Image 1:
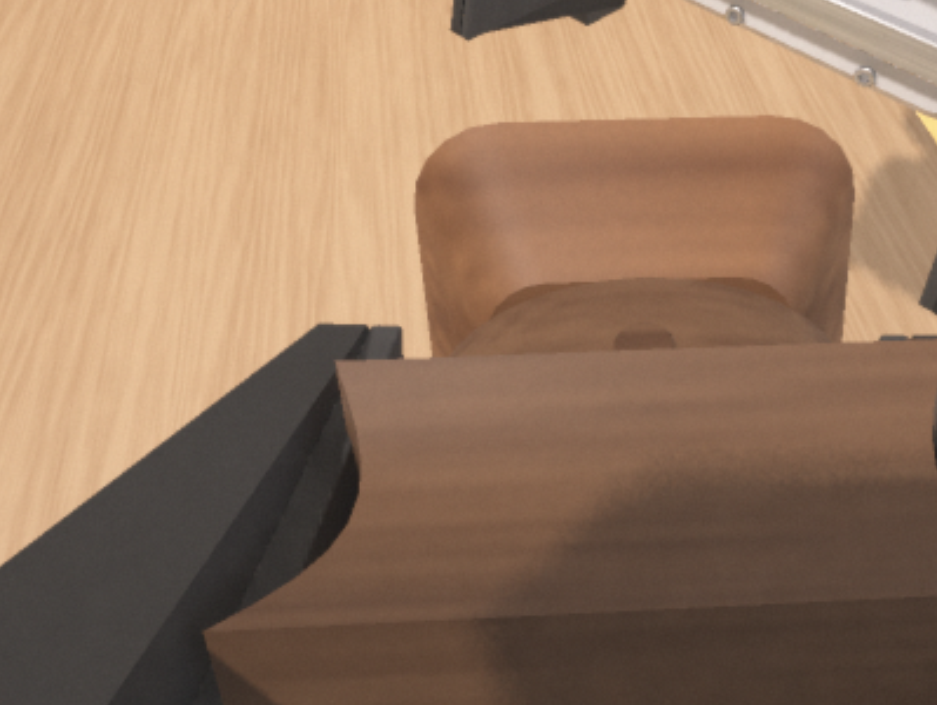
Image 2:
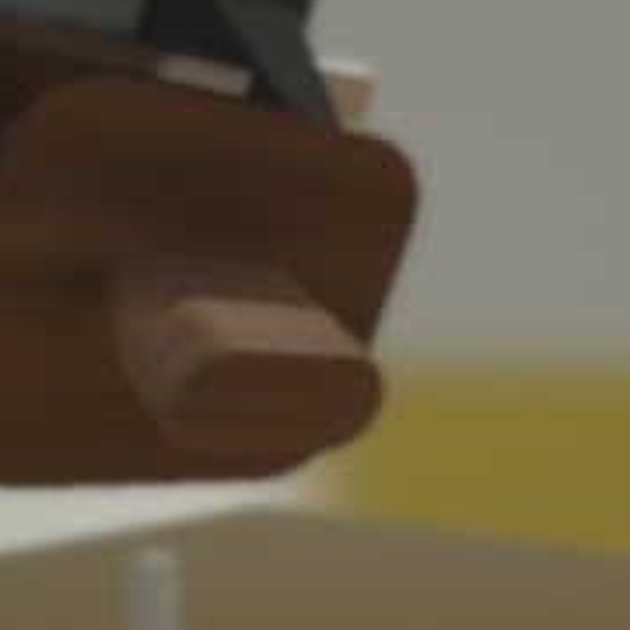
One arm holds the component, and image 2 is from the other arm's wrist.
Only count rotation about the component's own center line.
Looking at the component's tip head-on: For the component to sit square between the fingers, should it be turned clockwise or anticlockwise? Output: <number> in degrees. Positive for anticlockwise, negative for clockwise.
+3.9
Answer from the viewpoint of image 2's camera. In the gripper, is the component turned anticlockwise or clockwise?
clockwise
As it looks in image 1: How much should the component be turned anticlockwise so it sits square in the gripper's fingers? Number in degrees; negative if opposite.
-3.9
